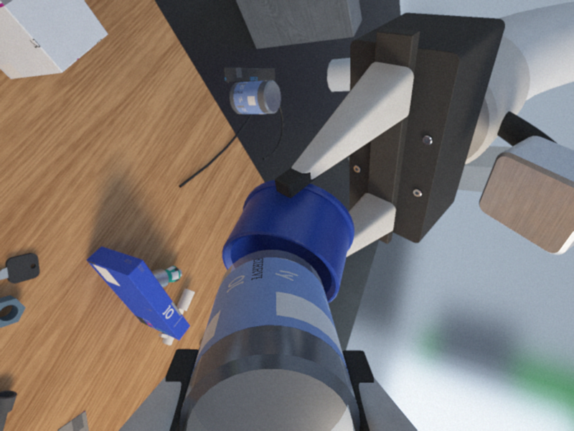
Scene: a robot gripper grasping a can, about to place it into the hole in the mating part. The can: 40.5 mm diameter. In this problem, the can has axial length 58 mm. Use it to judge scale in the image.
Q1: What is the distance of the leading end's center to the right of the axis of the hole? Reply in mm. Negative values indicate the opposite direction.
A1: 1
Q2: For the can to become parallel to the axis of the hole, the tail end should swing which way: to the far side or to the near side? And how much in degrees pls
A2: Far side, 32.4 deg
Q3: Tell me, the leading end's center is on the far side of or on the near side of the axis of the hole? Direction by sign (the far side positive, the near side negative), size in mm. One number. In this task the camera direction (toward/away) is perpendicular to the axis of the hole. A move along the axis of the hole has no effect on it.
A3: -3
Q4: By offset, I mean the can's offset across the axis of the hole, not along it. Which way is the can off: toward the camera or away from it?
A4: Toward the camera, 3 mm.
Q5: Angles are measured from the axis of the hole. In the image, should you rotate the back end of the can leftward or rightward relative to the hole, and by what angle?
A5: Leftward, 10.6°
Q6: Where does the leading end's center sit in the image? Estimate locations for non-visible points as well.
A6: (271, 296)
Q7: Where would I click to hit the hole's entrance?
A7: (278, 274)
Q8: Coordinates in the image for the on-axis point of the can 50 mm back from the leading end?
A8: (270, 406)
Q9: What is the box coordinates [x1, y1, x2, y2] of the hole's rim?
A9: [229, 238, 330, 305]
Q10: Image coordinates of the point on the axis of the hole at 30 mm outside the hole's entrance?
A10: (252, 342)
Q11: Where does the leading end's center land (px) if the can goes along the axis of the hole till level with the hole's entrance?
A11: (280, 271)
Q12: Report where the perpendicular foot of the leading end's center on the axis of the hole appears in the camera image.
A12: (268, 299)
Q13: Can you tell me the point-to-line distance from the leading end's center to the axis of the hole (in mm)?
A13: 3 mm
